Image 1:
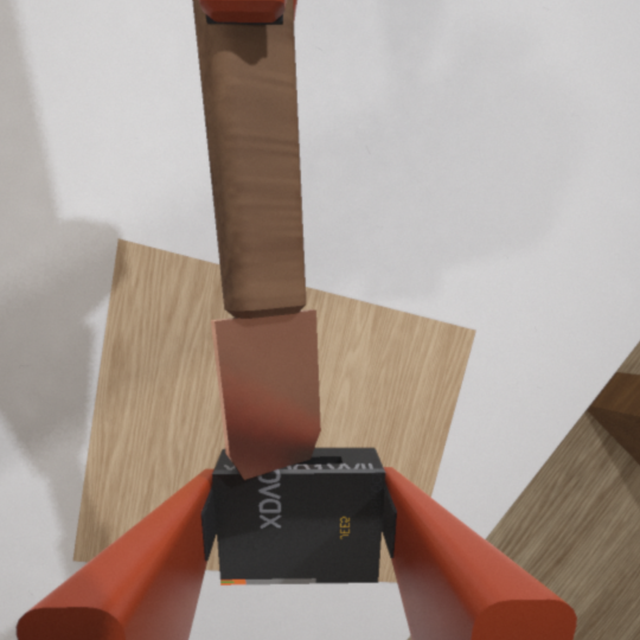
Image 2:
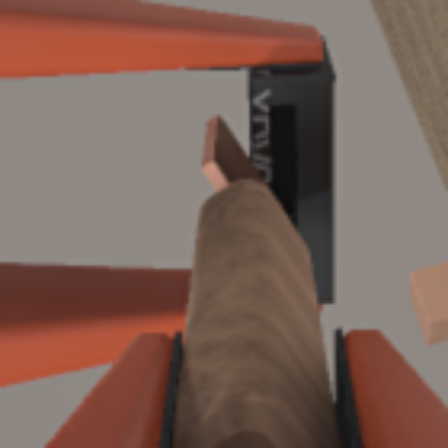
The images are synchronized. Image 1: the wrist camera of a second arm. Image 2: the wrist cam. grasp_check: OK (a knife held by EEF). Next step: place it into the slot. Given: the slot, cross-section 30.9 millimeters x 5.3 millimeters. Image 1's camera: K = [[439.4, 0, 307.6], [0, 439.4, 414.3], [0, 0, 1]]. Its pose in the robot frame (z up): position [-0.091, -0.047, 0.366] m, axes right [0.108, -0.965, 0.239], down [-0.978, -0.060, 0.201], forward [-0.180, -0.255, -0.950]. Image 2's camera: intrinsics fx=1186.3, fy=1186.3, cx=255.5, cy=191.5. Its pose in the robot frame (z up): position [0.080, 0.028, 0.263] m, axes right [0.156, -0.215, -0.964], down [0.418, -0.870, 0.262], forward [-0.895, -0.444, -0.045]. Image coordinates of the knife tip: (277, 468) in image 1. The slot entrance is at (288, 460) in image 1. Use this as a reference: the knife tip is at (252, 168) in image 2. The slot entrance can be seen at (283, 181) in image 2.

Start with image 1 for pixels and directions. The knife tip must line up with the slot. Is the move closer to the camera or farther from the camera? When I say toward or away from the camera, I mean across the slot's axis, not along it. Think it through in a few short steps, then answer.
Image 1: leading end at (277, 468), slot at (288, 460)
Image 2: leading end at (252, 168), slot at (283, 181)
Let g be the gap along the axis, d the offset away from image 1's camera, and s the offset to the right in image 1
s ≈ -3.2 mm
In image 1 it looks -2.0 mm out along the axis: 0.91 g + 0.42 d + 0.01 s = -2.0
In image 2 it looks -5.8 mm across the axis (right is positive): 1.0 d - 0.04 s = -5.8
Solving: g = 0.6 mm, d = -5.9 mm
Answer: farther
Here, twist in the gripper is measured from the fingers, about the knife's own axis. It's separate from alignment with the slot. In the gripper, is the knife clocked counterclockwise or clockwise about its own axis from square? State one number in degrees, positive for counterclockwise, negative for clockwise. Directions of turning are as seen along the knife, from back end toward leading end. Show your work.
Across its leading end, its midline runs from (243, 479) to (309, 458)
Square in the fingers, that would run from (240, 470) to (315, 466)
So it's rolled about 31° counterclockwise
Answer: 31
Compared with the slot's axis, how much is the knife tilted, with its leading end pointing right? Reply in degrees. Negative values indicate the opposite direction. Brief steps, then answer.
Leading end at (277, 468)
50 mm back along its center line: (263, 279)
If it were straight, that would be at (273, 278)
The difference has a component of 9.3 px left
At about 4.2 px/mm, that's 9.3 / 4.2 = 2.2 mm
Its back end leans asin(2.2 / 50) = 3° that way, so its leading end points right
Answer: 3
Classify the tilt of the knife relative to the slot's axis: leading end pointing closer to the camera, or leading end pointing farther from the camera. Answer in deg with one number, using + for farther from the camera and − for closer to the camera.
0
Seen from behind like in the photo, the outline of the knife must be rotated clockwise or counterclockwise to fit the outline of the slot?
clockwise
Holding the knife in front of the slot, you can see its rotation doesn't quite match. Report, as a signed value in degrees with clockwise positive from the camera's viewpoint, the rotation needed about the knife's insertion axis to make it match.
+31 degrees
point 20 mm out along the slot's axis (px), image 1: (287, 394)
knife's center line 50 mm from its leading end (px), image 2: (255, 252)
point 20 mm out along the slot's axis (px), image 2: (286, 215)
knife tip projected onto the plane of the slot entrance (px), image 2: (252, 167)
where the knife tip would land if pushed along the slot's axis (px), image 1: (277, 470)
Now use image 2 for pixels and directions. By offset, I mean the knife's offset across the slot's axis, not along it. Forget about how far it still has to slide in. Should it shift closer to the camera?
No
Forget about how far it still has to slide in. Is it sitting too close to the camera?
Yes
